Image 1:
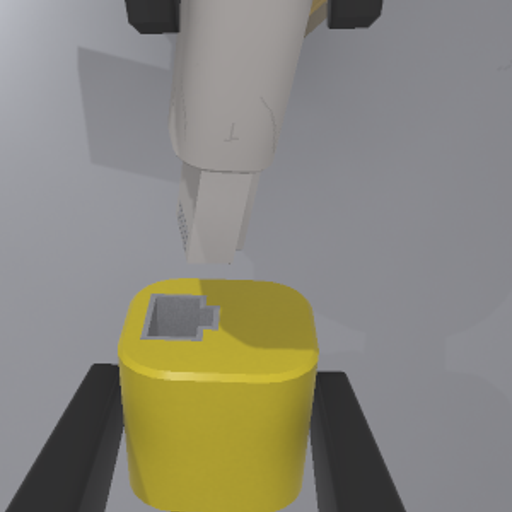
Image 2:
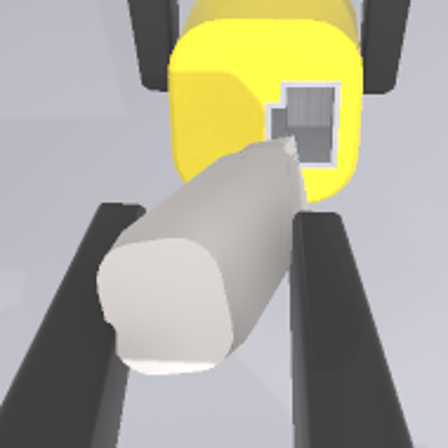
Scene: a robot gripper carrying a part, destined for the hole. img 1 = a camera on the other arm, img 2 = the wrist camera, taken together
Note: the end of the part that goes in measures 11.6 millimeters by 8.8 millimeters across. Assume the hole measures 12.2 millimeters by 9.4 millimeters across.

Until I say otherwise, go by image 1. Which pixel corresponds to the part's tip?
(203, 239)

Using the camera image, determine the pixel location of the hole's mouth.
(175, 316)

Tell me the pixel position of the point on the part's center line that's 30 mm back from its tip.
(240, 20)

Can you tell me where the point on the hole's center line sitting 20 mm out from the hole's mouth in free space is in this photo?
(171, 185)

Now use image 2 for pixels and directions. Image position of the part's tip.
(279, 178)

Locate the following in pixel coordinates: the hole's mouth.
(309, 125)

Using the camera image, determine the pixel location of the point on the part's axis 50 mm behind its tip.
(182, 288)

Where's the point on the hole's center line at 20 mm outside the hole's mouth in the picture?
(307, 182)

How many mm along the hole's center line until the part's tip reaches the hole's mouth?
10.9 mm

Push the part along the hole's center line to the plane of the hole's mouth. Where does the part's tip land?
(282, 148)

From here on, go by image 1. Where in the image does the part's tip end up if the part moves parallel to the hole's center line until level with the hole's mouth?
(203, 304)

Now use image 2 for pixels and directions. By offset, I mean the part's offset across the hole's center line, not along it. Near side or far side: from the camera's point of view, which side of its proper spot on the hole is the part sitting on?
Far side

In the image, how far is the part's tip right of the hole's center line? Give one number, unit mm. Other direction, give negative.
-3.9

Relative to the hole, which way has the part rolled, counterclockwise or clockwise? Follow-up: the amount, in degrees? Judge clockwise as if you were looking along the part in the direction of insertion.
Counterclockwise, 13 degrees

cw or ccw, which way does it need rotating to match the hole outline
cw

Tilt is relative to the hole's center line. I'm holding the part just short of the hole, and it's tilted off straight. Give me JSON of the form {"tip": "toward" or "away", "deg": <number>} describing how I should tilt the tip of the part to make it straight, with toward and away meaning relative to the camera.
{"tip": "toward", "deg": 13}

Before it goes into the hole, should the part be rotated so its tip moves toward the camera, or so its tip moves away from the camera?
It should be rotated so its tip moves toward the camera.

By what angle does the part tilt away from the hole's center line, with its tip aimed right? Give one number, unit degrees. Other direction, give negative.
9

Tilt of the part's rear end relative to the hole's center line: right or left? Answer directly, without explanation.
Left
